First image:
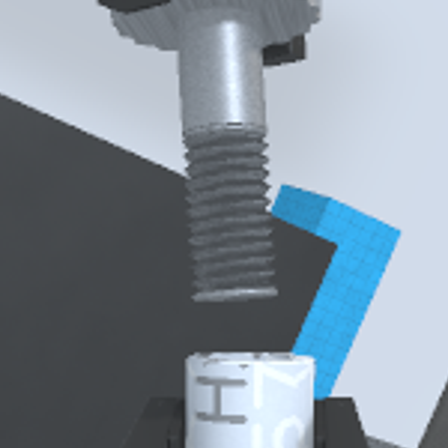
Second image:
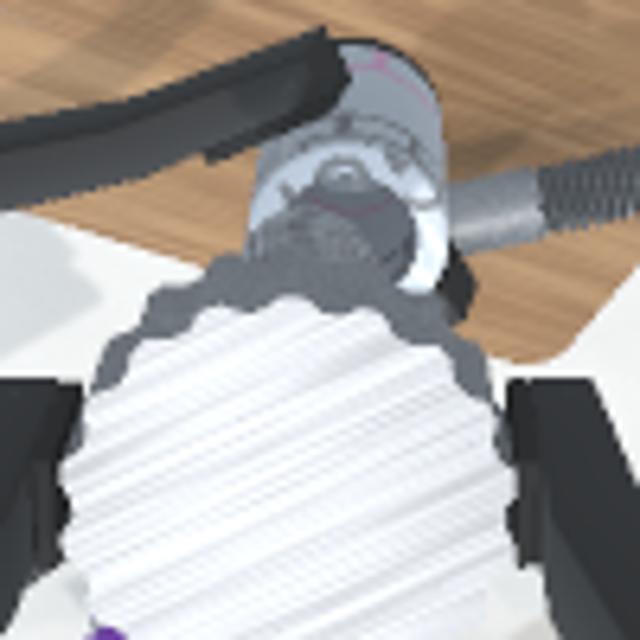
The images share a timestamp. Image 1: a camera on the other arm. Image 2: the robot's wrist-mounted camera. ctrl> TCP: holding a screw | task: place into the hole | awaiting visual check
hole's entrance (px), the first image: (251, 357)
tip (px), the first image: (235, 298)
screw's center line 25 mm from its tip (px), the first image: (226, 162)
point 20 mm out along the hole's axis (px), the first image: (252, 249)
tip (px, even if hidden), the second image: (307, 271)
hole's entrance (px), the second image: (347, 239)
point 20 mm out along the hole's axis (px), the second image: (344, 312)
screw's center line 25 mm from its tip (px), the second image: (301, 348)
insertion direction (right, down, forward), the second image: [0.00, -0.40, 0.92]
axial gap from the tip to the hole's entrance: 11.0 mm
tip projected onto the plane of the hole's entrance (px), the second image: (310, 233)
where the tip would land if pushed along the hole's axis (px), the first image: (234, 358)
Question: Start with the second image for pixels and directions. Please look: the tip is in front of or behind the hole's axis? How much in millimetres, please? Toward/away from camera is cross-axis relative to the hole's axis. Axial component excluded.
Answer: 0.5 mm in front
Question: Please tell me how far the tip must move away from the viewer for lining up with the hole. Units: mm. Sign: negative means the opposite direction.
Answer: 0.5
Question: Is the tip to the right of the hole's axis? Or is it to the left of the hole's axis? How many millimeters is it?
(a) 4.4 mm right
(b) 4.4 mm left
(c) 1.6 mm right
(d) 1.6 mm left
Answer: b
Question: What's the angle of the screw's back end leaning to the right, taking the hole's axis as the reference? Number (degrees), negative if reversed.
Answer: 0
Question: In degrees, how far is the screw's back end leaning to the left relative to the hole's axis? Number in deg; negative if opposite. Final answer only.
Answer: 0
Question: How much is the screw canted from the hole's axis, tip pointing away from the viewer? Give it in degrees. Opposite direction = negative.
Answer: 6
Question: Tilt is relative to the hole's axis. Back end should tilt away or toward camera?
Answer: away
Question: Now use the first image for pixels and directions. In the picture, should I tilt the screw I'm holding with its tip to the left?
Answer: Yes
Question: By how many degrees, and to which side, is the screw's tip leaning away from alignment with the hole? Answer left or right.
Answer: 5 degrees, right
